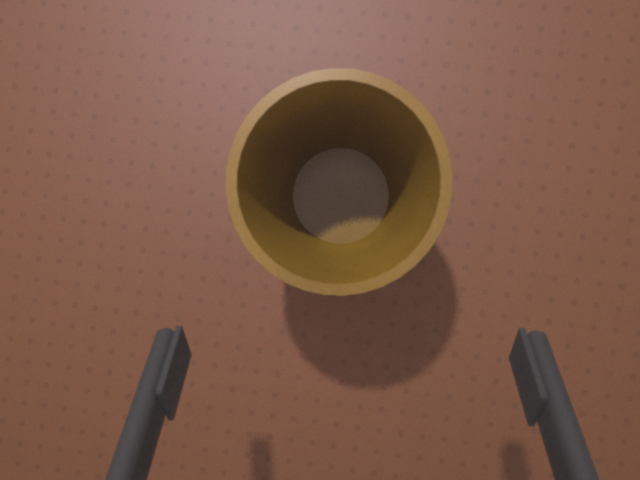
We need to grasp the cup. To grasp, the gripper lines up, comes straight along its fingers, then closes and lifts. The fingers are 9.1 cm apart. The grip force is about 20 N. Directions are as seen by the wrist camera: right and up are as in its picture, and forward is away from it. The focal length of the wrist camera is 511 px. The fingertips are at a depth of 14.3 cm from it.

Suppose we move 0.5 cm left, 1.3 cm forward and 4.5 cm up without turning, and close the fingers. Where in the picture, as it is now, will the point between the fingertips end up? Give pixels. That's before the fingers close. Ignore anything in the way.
[329, 186]

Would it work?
Yes.

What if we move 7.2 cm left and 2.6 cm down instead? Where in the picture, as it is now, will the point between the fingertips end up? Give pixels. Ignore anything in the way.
[90, 432]

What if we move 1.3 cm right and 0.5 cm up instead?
[394, 324]
